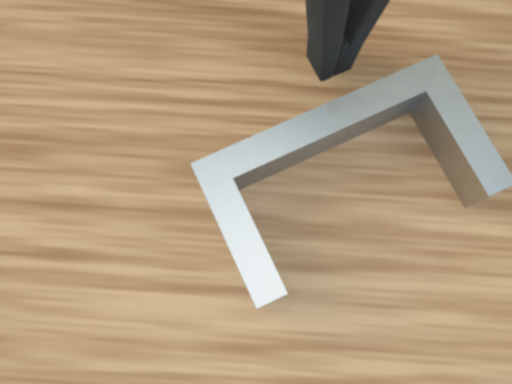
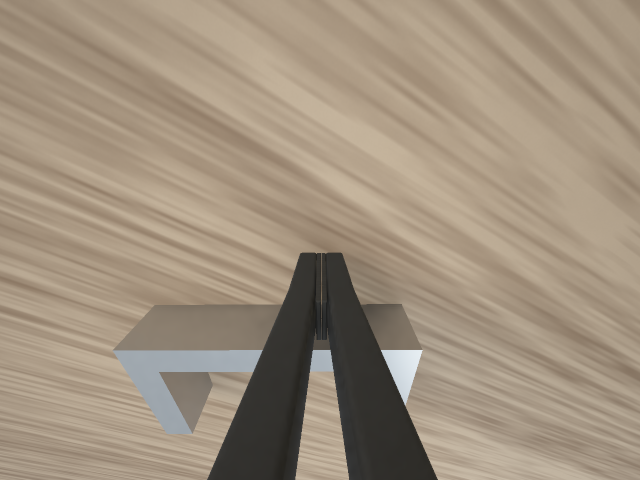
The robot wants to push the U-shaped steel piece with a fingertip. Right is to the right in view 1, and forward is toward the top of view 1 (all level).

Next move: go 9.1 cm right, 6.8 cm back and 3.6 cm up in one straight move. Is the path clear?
No.
